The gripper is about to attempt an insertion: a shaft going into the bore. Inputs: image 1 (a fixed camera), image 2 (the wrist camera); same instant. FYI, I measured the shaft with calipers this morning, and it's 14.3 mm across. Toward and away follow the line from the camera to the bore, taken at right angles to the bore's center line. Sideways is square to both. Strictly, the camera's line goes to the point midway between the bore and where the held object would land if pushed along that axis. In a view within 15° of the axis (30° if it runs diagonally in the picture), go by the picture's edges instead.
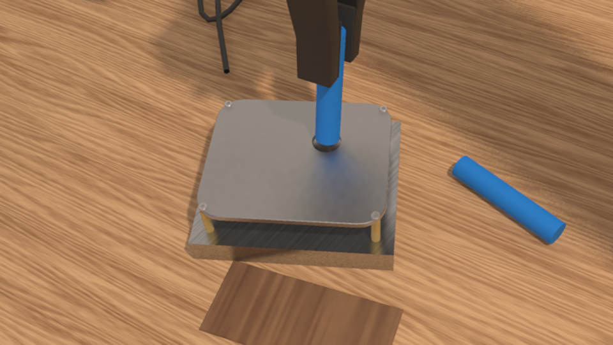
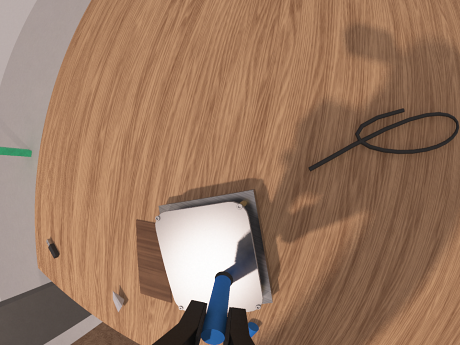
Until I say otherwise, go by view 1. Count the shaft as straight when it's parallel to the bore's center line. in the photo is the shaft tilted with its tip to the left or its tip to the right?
left
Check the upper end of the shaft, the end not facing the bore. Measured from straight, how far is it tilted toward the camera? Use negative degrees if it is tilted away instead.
-9°
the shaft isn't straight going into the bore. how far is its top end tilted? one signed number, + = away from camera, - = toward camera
+9°
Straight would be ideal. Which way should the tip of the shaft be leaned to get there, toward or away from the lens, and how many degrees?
Away from the lens, 9°
